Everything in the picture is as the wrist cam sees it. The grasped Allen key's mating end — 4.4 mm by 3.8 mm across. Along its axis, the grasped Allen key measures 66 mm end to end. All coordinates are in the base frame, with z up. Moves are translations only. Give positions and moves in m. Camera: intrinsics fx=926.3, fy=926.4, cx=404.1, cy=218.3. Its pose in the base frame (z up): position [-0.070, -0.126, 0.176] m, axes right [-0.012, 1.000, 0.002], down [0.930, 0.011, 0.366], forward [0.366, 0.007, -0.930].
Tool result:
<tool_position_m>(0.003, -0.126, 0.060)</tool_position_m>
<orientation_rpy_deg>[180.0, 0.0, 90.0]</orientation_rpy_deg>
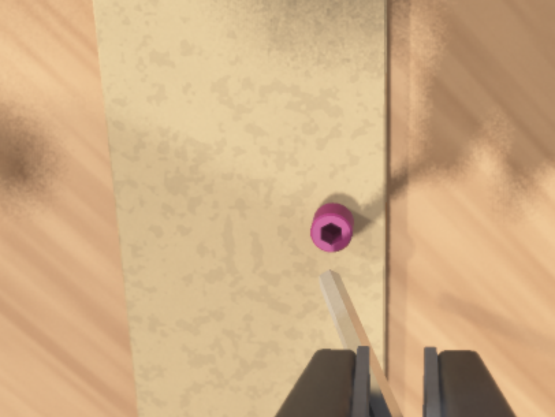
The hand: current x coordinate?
0.003 m
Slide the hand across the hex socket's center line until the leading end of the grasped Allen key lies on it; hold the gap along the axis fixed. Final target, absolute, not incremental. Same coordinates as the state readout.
(-0.003, -0.126, 0.060)
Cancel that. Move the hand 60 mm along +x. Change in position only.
(0.060, 0.000, 0.000)
